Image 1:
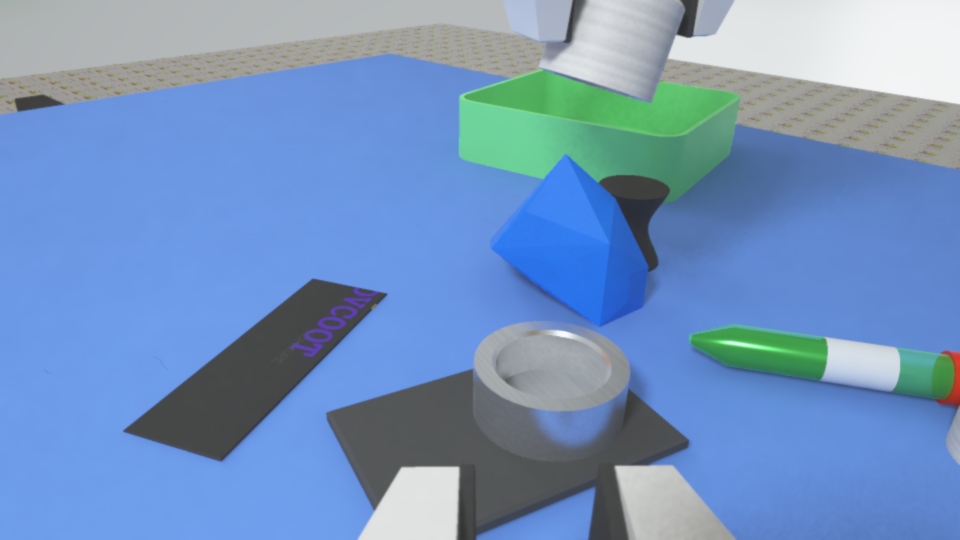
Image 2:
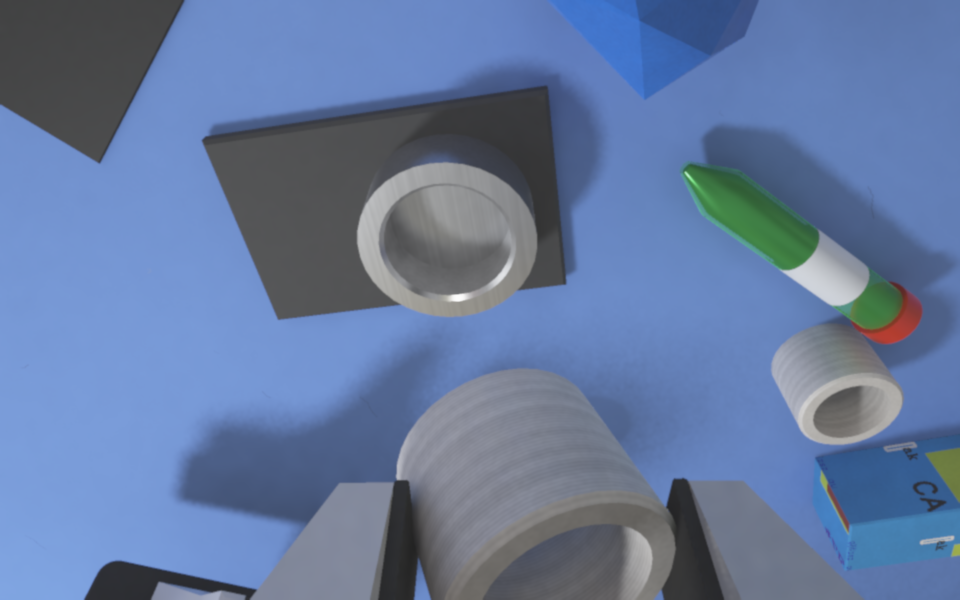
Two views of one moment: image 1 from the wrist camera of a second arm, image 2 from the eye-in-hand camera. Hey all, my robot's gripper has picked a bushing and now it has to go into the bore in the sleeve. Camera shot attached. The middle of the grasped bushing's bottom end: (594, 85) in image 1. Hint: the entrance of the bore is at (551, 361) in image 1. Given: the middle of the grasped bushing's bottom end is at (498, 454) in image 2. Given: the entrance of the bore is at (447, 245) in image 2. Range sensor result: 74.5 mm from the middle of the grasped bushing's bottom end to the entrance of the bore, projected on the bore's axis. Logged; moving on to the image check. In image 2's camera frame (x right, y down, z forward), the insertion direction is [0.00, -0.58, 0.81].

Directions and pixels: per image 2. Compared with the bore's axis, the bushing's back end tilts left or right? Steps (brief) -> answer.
Leading end at (498, 454)
20 mm back along its center line: (555, 569)
If it were straight, that would be at (501, 586)
The difference has a component of 52.8 px right
At about 8.44 px/mm, that's 52.8 / 8.44 = 6.3 mm
Its back end leans asin(6.3 / 20) = 18° that way, so its leading end points left
So: Right

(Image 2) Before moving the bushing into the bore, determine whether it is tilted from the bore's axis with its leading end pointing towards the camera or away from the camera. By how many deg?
Away, 6°

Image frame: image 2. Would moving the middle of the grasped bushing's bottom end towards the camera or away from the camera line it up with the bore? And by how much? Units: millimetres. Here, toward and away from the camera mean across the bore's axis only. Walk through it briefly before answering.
Image 2: leading end at (498, 454), bore at (447, 245)
Image 1: leading end at (594, 85), bore at (551, 361)
Let g be the gap along the axis, d the offset away from image 2's camera, and s the offset to the right in image 2
s ≈ 10.7 mm
In image 2 it looks 28.9 mm out along the axis: 0.52 g + 0.85 d - 0.05 s = 28.9
In image 1 it looks 69.7 mm out along the axis: 0.82 g - 0.51 d + 0.24 s = 69.7
Solving: g = 74.9 mm, d = -11.2 mm
So: Away, 11.2 mm
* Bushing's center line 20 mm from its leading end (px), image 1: (621, 3)
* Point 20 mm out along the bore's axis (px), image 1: (556, 300)
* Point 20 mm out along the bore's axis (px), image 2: (443, 293)
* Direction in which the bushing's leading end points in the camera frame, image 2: [-0.32, -0.48, 0.82]
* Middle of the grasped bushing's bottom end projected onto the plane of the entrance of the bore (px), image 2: (493, 207)
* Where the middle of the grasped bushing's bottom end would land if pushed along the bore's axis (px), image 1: (570, 335)

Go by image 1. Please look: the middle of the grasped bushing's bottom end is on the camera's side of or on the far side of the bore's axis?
Far side
